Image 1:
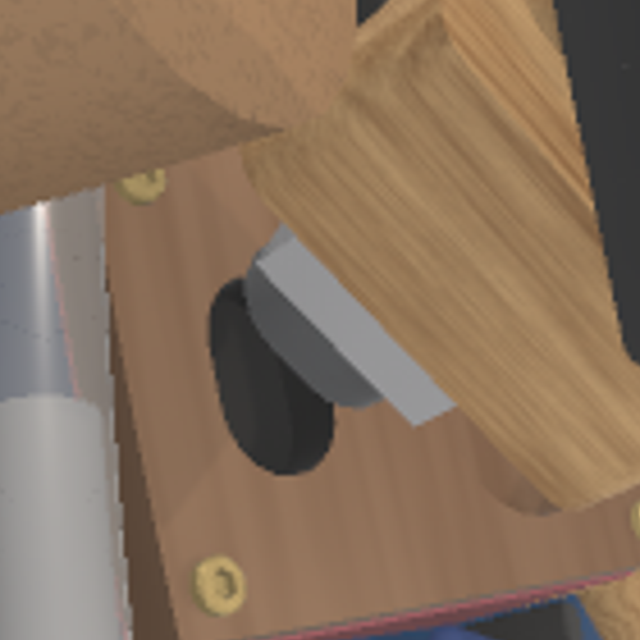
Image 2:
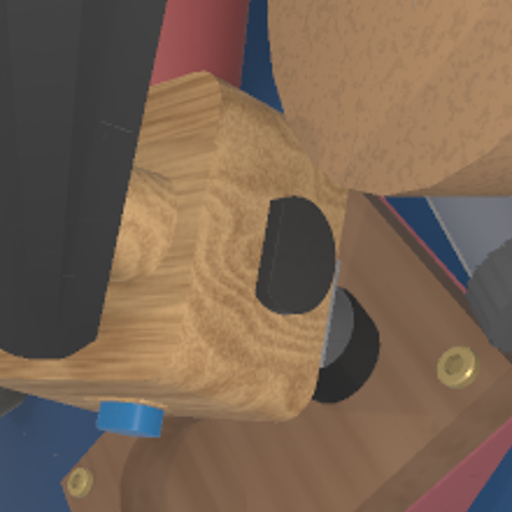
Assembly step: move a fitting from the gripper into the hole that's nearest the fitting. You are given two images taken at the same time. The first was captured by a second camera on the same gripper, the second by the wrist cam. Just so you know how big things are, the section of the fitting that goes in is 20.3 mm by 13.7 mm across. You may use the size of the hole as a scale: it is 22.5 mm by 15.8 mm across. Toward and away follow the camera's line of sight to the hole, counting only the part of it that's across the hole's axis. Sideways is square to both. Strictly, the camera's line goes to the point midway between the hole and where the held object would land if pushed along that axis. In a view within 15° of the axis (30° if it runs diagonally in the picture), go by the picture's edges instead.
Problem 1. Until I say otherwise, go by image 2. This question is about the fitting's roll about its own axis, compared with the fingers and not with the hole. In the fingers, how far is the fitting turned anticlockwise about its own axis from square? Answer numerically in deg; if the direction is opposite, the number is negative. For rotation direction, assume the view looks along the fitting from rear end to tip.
-23.0

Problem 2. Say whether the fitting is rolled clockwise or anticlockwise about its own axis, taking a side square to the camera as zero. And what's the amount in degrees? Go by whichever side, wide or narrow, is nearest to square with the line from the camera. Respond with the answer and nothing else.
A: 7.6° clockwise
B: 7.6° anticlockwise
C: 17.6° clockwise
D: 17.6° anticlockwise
D

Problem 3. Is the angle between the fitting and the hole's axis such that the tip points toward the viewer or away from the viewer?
Away

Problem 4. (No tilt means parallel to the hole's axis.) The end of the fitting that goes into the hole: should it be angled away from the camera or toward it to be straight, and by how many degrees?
Toward the camera, 4.0°

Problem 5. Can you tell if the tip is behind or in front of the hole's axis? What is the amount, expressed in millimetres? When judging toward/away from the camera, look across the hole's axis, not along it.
In front, 2.4 mm

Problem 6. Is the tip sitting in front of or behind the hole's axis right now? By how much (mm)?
In front, 2.4 mm

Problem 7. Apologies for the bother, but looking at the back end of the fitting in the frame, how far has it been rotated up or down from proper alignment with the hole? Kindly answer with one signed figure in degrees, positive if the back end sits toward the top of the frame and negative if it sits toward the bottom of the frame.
-4.4°

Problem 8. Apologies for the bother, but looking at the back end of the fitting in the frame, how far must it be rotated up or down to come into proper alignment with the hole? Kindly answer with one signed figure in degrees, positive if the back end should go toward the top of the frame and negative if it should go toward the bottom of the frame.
+4.4°

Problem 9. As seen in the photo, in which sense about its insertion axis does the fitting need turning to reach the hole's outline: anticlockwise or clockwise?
clockwise

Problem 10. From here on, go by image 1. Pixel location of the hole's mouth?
(272, 374)

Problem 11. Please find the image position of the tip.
(314, 328)

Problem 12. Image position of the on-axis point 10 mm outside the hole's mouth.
(331, 346)

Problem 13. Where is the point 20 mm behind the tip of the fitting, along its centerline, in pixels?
(450, 247)

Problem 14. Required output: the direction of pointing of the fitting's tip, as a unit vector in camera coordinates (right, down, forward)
[-0.79, 0.33, 0.52]

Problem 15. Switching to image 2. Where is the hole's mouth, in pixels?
(328, 343)

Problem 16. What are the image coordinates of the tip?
(302, 329)

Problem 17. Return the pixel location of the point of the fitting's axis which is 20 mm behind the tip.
(213, 295)

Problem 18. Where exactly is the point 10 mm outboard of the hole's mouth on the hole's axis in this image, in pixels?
(288, 322)

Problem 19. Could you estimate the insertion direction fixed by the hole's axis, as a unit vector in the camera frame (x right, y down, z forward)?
[0.79, 0.29, 0.55]

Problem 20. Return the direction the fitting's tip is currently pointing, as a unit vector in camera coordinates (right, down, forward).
[0.79, 0.20, 0.58]

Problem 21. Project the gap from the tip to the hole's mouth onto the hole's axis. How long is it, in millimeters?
9.1 mm

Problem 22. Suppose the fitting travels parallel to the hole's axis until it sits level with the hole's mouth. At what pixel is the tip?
(338, 348)

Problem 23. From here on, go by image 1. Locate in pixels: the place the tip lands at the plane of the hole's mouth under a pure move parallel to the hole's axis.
(261, 354)
